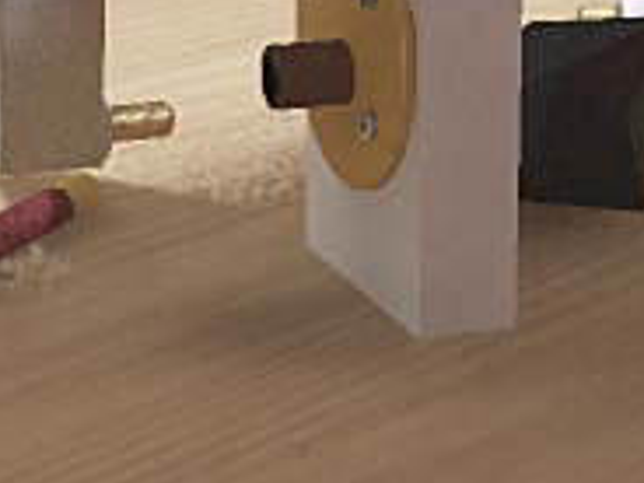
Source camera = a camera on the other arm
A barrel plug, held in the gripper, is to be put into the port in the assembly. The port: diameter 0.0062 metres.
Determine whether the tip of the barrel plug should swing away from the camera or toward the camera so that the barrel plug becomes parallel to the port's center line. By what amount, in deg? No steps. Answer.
5° toward
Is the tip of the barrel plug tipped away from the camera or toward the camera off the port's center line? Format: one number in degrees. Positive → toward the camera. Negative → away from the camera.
-5
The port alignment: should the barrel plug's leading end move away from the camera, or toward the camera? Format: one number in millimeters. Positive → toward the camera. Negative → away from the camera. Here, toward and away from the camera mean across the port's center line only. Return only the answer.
-0.3
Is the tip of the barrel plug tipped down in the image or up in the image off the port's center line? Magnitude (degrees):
1° up
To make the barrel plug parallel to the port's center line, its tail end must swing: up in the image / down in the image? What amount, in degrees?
1° up
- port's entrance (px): [269, 78]
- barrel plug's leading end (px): [170, 118]
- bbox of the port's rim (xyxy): [263, 57, 276, 98]
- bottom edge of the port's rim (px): [271, 98]
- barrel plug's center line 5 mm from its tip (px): [138, 121]
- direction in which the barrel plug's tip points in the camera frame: [0.92, -0.10, 0.37]
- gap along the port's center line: 16.3 mm
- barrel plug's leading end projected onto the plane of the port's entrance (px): [273, 108]
